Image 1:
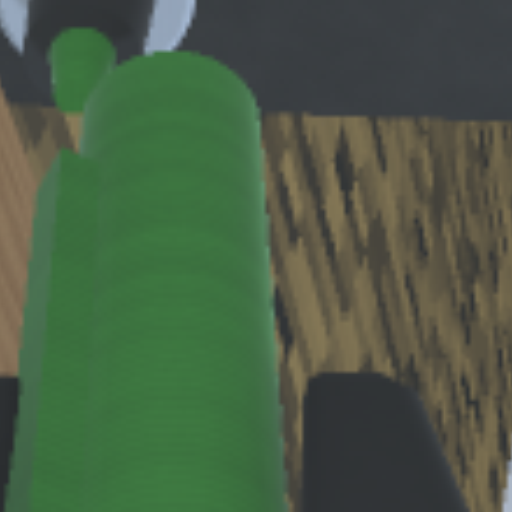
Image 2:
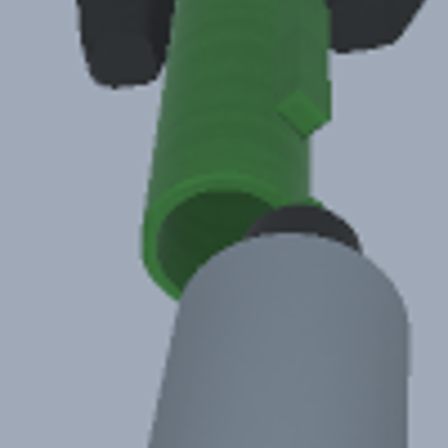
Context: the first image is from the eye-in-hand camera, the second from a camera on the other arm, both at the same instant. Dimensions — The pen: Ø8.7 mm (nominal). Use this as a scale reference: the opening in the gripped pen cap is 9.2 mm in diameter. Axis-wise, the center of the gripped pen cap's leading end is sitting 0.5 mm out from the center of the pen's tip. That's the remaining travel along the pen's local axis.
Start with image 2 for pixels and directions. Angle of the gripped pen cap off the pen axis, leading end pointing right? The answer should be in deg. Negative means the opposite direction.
3
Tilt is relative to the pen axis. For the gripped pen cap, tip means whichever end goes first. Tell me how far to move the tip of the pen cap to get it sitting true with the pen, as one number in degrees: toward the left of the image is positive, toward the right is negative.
3°
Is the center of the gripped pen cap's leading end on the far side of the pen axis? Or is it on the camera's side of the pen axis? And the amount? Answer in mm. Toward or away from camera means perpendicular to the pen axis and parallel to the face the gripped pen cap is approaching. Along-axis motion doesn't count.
far side, 3.9 mm
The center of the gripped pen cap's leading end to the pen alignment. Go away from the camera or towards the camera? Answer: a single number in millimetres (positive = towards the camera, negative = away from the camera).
3.9
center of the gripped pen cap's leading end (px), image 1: (170, 125)
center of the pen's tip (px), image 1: (74, 97)
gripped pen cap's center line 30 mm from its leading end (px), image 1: (170, 439)
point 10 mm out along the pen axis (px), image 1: (58, 187)
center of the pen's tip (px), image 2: (306, 213)
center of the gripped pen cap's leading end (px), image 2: (224, 248)
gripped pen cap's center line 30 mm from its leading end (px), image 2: (241, 43)
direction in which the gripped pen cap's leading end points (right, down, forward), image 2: [0.06, 0.44, -0.90]
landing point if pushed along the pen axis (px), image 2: (224, 251)
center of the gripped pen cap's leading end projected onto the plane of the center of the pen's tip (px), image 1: (171, 121)
